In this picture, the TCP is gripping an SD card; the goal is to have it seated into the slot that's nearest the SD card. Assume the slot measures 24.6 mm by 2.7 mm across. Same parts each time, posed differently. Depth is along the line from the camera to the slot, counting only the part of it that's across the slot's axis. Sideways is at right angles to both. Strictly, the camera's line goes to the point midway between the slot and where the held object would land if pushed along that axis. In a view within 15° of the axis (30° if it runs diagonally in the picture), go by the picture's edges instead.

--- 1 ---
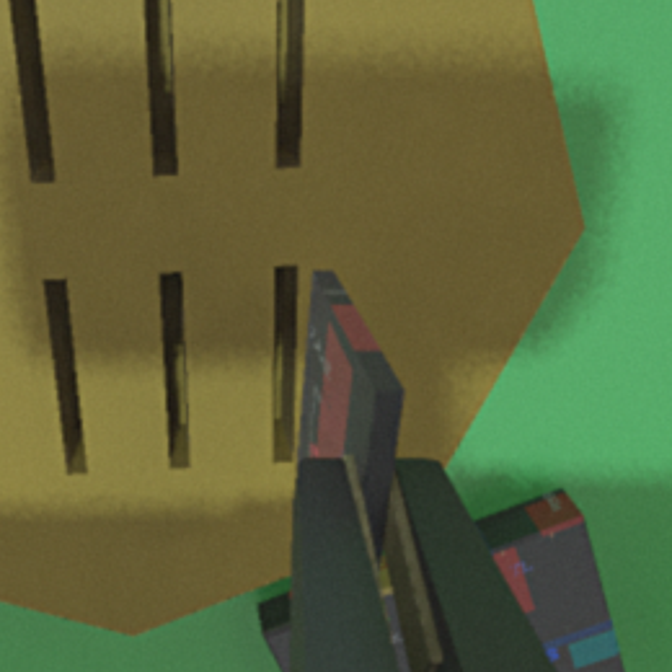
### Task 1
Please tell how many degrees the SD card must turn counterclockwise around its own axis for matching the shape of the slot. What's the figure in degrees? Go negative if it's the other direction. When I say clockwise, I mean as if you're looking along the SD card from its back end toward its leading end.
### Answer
3
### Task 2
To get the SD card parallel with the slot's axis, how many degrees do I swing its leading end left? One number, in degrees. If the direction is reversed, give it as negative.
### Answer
0
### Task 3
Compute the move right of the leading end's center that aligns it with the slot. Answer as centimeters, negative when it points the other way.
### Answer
-0.24

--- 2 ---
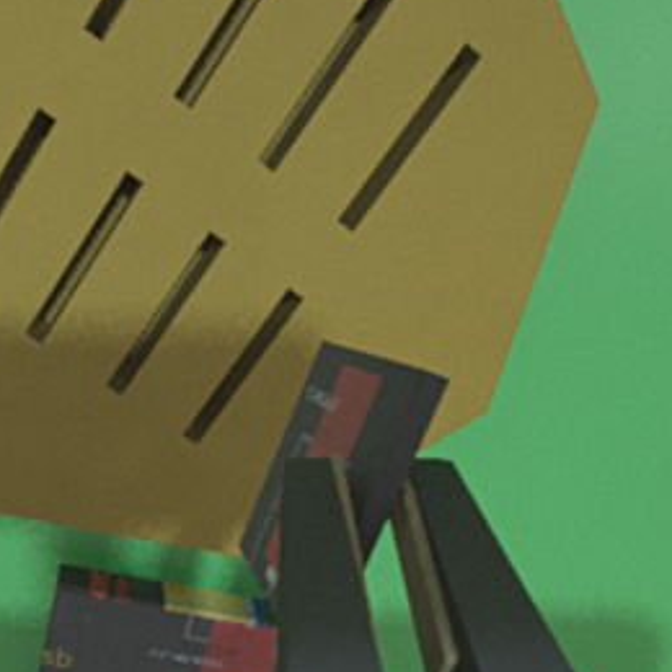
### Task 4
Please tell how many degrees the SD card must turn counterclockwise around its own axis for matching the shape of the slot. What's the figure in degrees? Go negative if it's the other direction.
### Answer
-13
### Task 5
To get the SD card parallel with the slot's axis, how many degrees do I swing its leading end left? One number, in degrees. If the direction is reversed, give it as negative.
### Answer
-6
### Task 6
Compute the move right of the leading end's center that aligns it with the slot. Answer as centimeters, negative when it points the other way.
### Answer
-0.12
